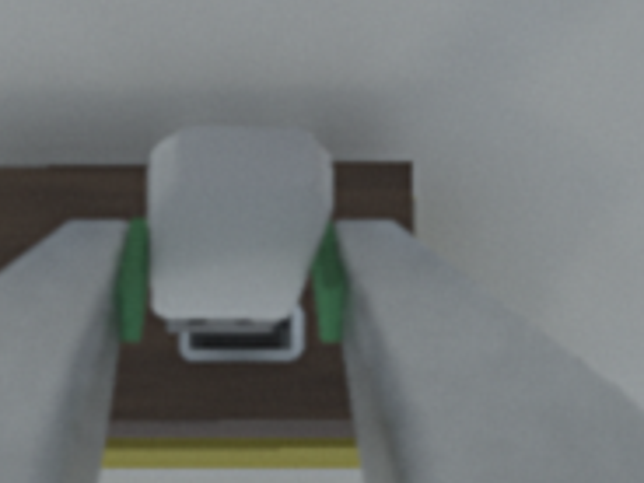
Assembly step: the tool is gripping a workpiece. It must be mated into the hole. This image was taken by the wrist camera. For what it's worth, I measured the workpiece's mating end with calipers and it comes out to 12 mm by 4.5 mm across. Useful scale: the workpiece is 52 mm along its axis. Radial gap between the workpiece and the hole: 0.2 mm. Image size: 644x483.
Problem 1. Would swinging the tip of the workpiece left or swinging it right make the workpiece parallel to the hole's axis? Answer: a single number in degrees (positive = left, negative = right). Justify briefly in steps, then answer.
Tip at [219, 313]
50 mm back along its center line: [243, 167]
If it were straight, that would be at [186, 182]
The difference has a component of 56.7 px right
At about 12.54 px/mm, that's 56.7 / 12.54 = 4.5 mm
Its tail end leans asin(4.5 / 50) = 5° that way, so its tip points left
Answer: -5

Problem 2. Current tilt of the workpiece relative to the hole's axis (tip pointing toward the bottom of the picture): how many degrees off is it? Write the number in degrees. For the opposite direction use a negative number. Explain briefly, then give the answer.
Tip at [219, 313]
50 mm back along its center line: [243, 167]
If it were straight, that would be at [186, 182]
The difference has a component of 15.1 px toward the top of the picture
At about 11.97 px/mm, that's 15.1 / 11.97 = 1.3 mm
Its tail end leans asin(1.3 / 50) = 1° that way, so its tip points toward the bottom of the picture
Answer: 1

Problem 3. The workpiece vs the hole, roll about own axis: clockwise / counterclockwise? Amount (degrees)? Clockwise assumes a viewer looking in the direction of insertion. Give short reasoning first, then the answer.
Across its tip, its midline runs from [166, 312] to [271, 313]
Matched to the hole, that would run from [166, 312] to [271, 313]
So it's rolled about 0°
Answer: 0 degrees

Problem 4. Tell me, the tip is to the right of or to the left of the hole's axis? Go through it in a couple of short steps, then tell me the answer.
Tip at [219, 313], hole at [241, 330]
Gap along the axis ≈ 10.2 mm
Pushed straight in, it lands at [223, 330]
Its miss has a component of 17.5 px left
Scale that way ≈ 8.29 px/mm
Offset = 17.5 / 8.29 = 2.1 mm
Answer: Left

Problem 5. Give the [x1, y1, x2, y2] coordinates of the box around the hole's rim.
[189, 309, 292, 350]

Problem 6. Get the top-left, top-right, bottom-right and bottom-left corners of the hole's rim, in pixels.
[190, 310], [292, 309], [292, 350], [189, 350]

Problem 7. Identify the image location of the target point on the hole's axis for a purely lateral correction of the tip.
[237, 312]
